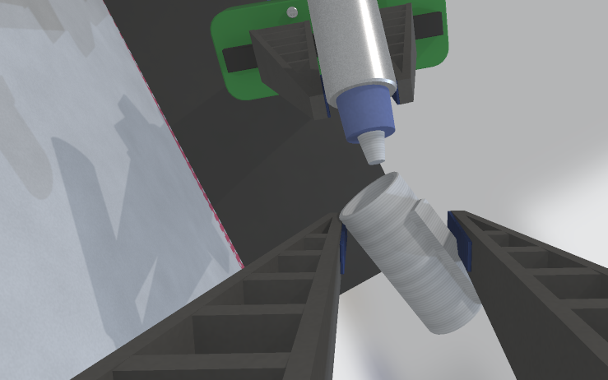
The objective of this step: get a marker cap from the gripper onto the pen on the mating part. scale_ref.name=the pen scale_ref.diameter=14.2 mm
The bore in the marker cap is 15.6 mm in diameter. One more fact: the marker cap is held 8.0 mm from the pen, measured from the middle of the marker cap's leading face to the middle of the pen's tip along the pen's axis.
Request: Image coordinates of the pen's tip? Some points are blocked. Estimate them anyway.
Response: (376, 162)

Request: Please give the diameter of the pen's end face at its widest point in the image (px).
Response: 17

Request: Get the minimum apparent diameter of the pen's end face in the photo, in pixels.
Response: 4

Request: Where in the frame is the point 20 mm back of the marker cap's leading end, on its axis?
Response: (416, 256)

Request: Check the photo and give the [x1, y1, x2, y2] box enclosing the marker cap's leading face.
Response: [338, 170, 397, 219]

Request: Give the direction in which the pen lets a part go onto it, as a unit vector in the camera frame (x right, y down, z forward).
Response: [-0.20, -0.95, 0.24]

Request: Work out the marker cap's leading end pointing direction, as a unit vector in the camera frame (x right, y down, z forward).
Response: [-0.61, -0.78, -0.14]

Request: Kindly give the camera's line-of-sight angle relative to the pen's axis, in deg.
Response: 77

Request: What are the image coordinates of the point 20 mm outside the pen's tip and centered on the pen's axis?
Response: (393, 241)

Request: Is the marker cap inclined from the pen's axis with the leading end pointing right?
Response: No

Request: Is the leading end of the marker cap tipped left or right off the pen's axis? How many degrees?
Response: 25 degrees left

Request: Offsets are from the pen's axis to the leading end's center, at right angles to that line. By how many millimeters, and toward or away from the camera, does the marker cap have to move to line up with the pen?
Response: 3.0 mm away from the camera.

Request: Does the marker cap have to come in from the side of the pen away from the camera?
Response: No

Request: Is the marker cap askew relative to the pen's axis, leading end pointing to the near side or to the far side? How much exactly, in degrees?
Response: 23 degrees to the near side

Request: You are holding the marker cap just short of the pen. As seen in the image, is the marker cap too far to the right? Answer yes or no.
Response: No
